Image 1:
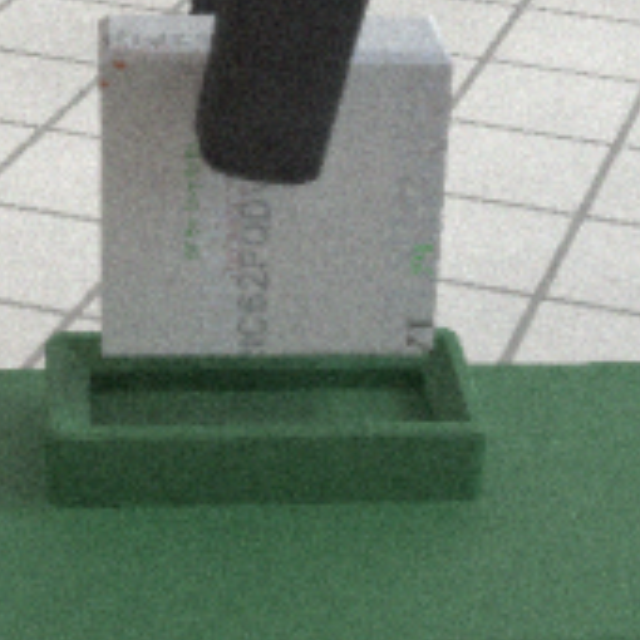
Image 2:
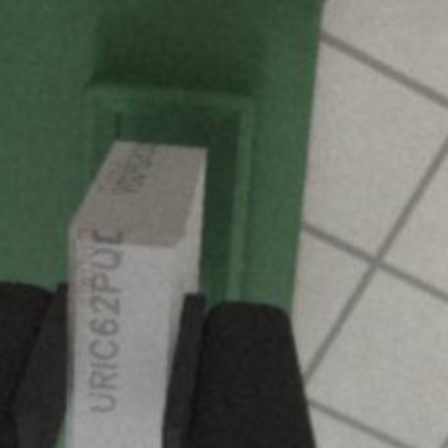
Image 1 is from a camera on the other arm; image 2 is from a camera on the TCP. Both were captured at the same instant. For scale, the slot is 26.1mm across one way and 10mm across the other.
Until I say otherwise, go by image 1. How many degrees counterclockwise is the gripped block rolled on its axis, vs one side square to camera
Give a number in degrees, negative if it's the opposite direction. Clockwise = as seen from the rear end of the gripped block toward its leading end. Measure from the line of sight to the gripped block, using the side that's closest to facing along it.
5
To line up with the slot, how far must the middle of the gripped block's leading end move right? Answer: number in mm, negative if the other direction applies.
-0.1
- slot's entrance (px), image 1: [261, 377]
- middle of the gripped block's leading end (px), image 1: [264, 334]
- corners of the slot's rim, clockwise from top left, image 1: [88, 348], [422, 345], [440, 408], [90, 412]
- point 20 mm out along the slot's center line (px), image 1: [269, 133]
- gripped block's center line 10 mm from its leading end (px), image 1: [268, 213]
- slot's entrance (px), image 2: [160, 249]
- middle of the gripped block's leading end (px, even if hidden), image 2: [155, 264]
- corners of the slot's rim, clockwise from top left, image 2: [113, 118], [218, 127], [202, 369], [106, 361]
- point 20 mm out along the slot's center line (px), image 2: [132, 339]
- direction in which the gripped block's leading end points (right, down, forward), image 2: [0.01, -0.38, 0.92]
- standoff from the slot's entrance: 3.7 mm
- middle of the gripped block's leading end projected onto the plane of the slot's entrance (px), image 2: [160, 250]
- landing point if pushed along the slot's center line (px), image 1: [262, 377]
